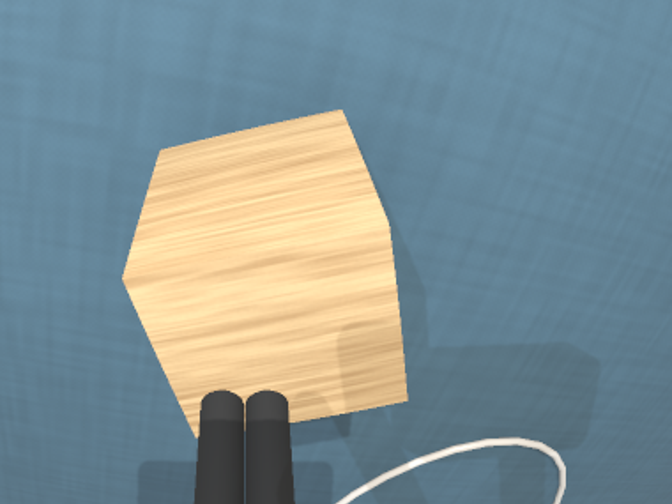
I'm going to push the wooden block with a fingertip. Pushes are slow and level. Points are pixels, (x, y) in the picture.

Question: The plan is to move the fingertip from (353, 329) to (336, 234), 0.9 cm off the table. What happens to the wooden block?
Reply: It slides, and turns counterclockwise by about 25° (seen from above).
